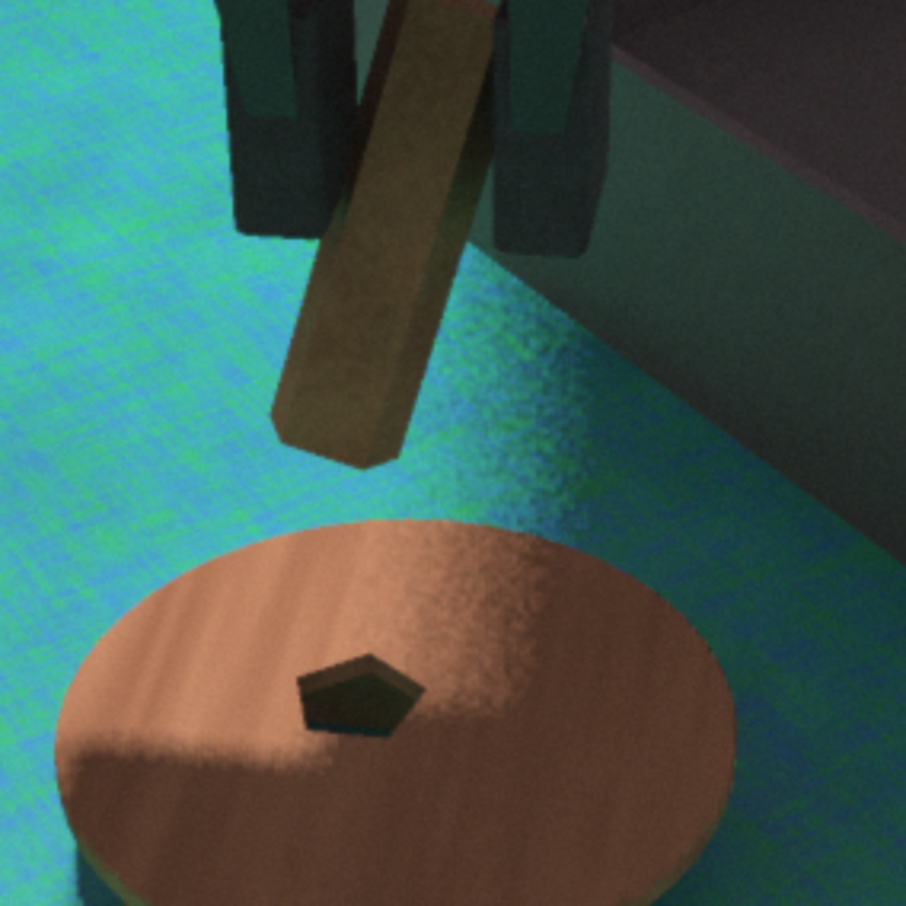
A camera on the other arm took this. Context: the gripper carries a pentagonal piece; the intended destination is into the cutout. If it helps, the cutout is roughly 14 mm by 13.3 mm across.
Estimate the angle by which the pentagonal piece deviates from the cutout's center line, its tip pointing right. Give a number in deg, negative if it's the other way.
-19
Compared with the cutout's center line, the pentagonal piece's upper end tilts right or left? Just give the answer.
Right
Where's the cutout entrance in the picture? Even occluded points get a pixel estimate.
(357, 697)
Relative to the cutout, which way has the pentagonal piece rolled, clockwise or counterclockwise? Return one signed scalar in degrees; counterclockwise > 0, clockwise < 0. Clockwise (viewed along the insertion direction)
0
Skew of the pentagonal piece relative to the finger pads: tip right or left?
Left
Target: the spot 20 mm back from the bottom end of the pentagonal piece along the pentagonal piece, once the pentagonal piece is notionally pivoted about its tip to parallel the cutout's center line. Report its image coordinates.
(319, 249)
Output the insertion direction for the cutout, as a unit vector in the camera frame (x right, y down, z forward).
[0.02, 0.73, 0.68]
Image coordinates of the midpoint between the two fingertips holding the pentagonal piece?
(424, 201)
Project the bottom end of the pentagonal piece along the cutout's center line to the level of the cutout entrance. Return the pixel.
(349, 752)
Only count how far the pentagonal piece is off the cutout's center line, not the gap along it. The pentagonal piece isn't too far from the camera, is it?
No, it isn't.
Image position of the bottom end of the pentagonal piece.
(330, 442)
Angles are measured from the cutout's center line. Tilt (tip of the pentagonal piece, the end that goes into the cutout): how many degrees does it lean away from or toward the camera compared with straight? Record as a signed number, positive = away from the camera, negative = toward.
-17°
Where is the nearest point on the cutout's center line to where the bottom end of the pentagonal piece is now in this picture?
(340, 389)
